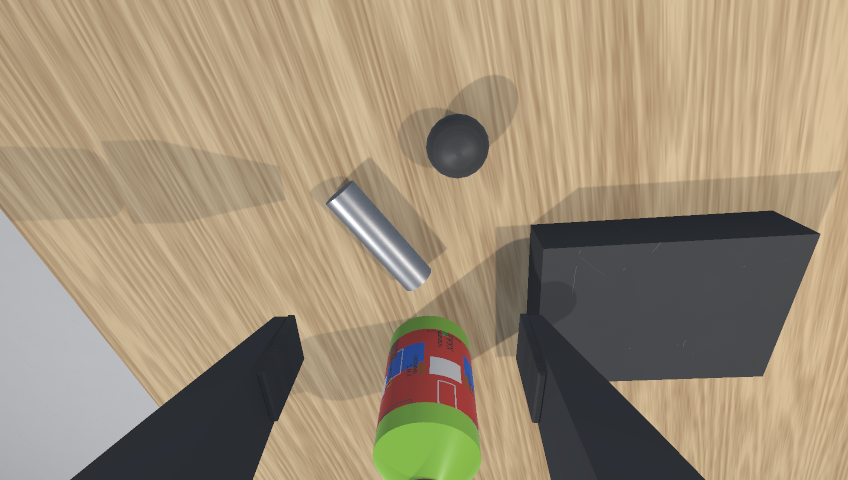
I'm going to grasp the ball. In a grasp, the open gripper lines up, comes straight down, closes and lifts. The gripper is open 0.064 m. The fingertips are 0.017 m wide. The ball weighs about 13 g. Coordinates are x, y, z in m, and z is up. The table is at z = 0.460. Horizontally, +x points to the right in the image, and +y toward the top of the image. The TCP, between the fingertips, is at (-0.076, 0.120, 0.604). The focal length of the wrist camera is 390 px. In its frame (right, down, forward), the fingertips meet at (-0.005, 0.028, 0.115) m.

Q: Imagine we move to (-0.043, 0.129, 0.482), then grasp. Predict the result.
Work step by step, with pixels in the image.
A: Open fingertips: (424, 181) and (539, 179)
Their height above the table: 0.022 m
Way in: clear.
The fingers overlap it by 0.009 m from their tips.
They meet a corner or a slope.
That's too steep for friction to hold.
Answer: It slips out as the fingers close.

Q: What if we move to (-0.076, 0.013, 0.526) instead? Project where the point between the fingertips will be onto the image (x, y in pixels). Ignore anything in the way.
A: (420, 391)

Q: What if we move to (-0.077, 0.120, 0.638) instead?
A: (392, 440)

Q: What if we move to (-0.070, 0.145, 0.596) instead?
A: (428, 248)

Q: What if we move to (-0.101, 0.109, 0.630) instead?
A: (298, 439)

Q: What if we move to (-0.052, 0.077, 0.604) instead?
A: (481, 439)

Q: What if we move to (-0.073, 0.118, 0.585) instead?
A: (421, 303)

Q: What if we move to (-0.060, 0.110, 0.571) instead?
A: (455, 298)

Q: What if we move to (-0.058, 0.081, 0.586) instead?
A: (461, 385)
